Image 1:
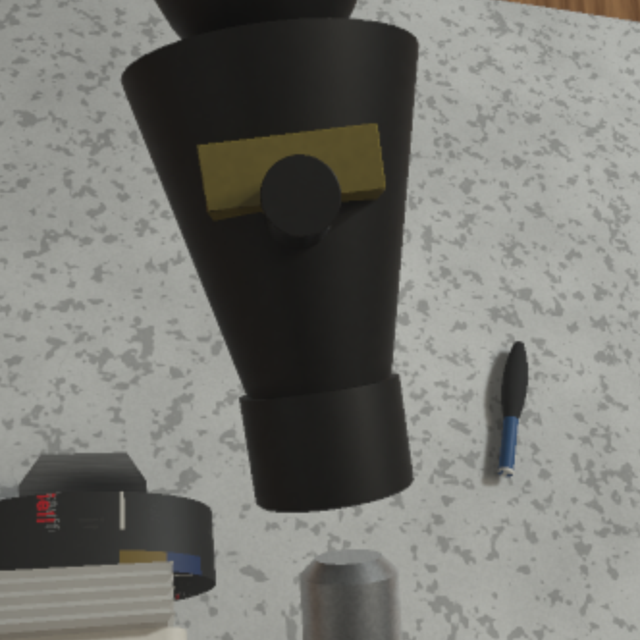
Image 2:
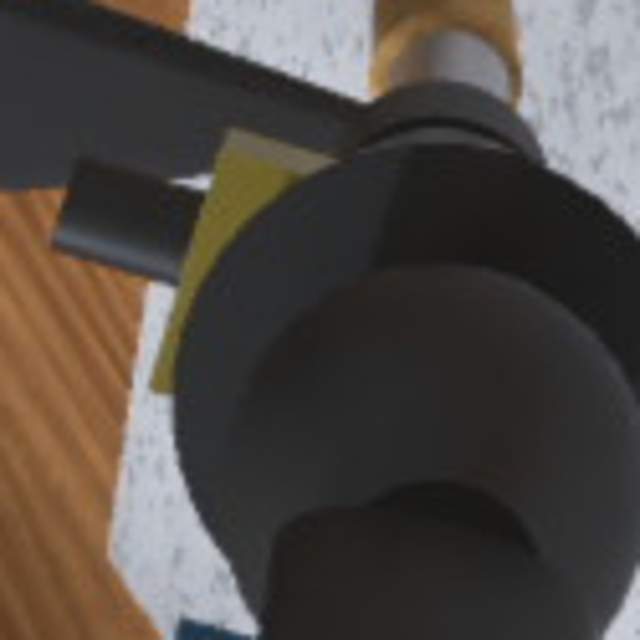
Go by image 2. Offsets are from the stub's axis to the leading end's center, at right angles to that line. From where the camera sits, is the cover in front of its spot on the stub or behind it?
in front

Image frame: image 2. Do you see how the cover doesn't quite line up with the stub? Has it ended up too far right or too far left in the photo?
It's ended up too far left.

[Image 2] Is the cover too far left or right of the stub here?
left

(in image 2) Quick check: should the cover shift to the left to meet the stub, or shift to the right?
It should shift to the right.

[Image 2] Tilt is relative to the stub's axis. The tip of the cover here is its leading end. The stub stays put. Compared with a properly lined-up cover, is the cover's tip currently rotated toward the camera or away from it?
The tip is rotated 6° away from the camera.

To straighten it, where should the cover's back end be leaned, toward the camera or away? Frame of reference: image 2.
It should be leaned away from the camera.
